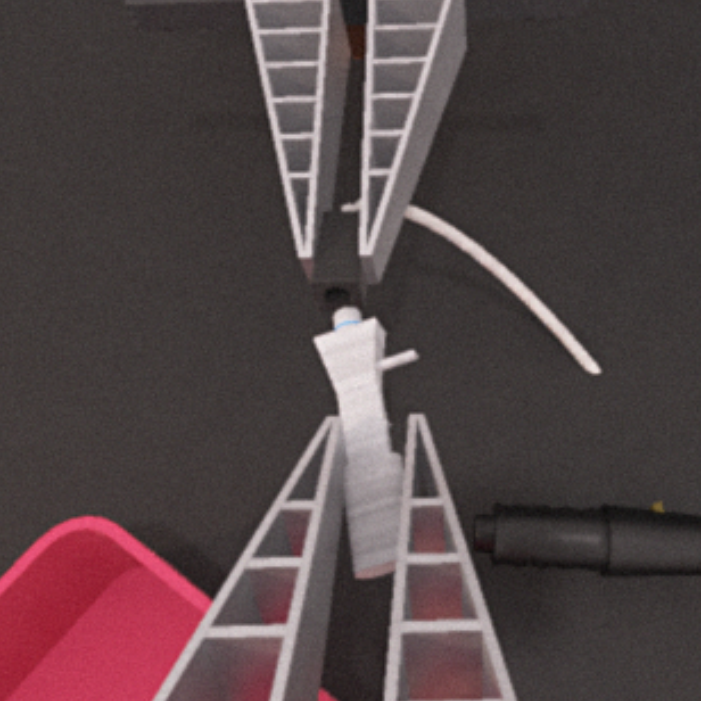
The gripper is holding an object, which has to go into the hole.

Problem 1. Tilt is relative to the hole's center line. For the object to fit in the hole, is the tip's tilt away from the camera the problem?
No
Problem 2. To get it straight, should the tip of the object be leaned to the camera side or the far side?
Lean it 6° to the far side.
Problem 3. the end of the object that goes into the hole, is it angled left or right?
left
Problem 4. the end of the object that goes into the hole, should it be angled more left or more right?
right
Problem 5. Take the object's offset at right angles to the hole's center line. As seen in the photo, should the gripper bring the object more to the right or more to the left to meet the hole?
It should bring it more to the left.
